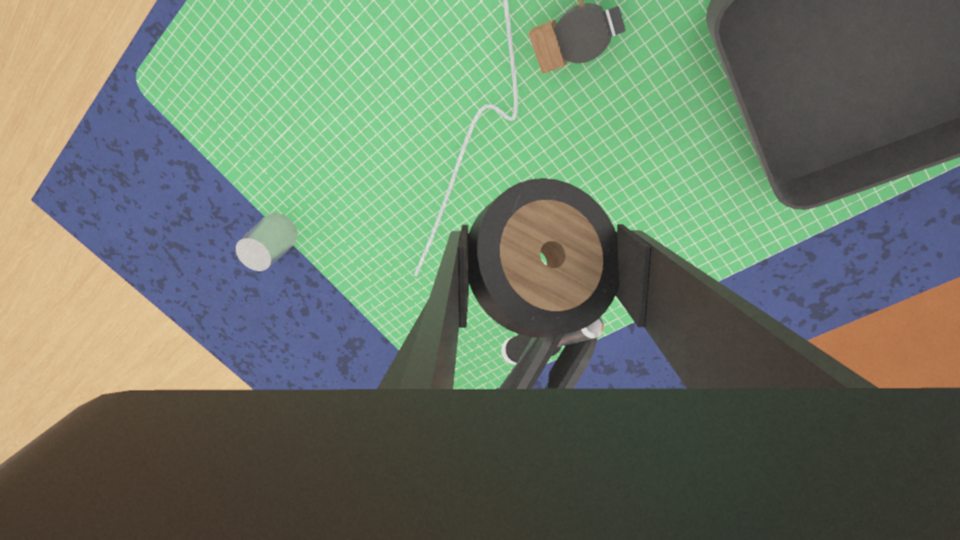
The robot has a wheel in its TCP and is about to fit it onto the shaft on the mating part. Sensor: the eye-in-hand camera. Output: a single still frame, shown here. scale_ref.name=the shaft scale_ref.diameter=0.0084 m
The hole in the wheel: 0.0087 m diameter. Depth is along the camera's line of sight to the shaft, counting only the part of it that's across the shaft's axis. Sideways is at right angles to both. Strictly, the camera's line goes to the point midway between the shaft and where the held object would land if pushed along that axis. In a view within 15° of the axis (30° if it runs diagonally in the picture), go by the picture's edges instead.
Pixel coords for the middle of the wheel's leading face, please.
(534, 262)
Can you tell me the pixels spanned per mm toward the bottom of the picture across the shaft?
3.0
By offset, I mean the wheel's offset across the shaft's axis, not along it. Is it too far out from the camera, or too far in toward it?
Too far in toward the camera, 8.9 mm.
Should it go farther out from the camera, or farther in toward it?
Farther out from the camera, 8.9 mm.
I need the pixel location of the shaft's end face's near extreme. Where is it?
(586, 329)
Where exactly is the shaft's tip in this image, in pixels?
(593, 325)
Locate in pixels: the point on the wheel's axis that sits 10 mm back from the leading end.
(547, 256)
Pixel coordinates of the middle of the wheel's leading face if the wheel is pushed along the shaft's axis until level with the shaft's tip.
(530, 266)
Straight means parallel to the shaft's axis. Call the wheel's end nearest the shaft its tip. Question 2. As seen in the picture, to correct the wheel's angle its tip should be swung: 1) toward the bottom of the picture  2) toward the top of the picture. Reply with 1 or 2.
1
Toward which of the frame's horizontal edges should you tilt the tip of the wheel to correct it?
Toward the bottom edge
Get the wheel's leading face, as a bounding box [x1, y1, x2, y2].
[463, 191, 600, 337]
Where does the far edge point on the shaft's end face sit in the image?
(600, 321)
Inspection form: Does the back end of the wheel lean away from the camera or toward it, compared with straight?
The back end leans 9° away from the camera.
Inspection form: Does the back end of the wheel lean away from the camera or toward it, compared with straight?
The back end leans 9° away from the camera.
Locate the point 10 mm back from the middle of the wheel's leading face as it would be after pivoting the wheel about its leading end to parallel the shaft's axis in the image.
(542, 256)
